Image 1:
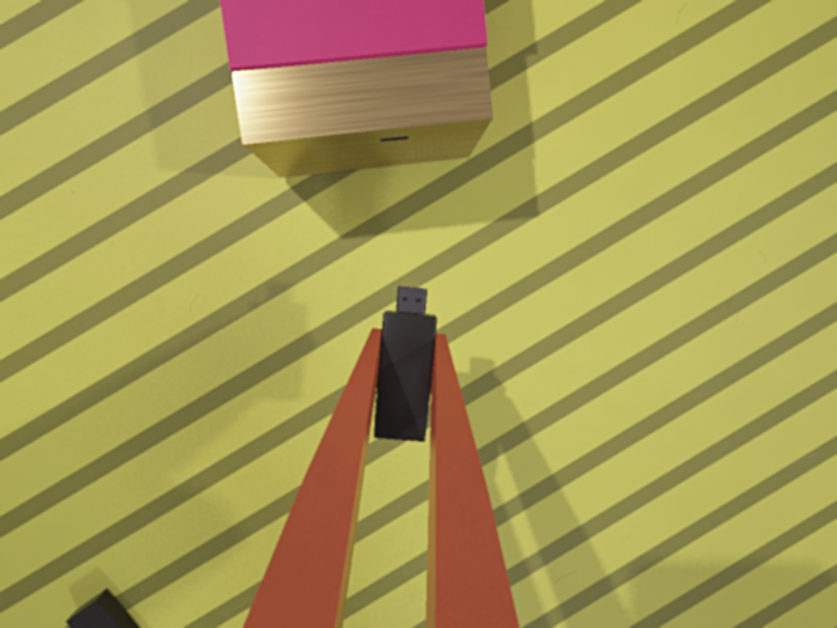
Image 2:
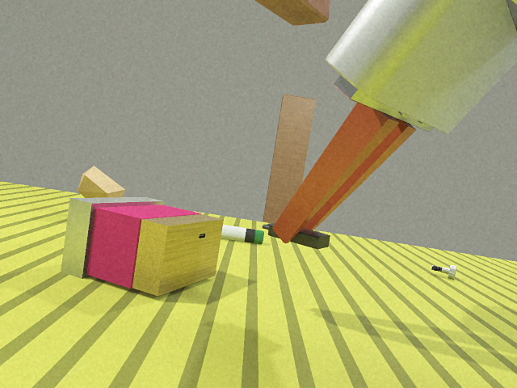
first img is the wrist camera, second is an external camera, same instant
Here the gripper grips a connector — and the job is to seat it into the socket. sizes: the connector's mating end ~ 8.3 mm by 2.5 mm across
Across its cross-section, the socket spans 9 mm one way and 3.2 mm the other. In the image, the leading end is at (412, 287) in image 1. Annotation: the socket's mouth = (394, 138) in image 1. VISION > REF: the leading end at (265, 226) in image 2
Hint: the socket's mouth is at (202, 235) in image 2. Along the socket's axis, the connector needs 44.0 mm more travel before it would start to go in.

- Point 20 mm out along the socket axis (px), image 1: (402, 206)
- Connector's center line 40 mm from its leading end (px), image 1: (399, 431)
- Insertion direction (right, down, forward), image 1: [-0.12, -0.99, -0.08]
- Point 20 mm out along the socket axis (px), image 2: (228, 242)
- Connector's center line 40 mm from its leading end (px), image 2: (321, 241)
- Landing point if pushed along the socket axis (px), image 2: (205, 212)
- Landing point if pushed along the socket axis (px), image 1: (392, 121)

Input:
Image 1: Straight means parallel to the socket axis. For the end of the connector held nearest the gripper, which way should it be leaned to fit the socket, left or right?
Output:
right

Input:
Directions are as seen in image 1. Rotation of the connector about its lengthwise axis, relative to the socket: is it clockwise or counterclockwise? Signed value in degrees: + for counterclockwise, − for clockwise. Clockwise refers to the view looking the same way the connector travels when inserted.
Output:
2

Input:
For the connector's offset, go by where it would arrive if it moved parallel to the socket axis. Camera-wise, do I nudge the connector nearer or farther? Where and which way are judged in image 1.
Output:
farther

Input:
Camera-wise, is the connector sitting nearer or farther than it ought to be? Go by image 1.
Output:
nearer
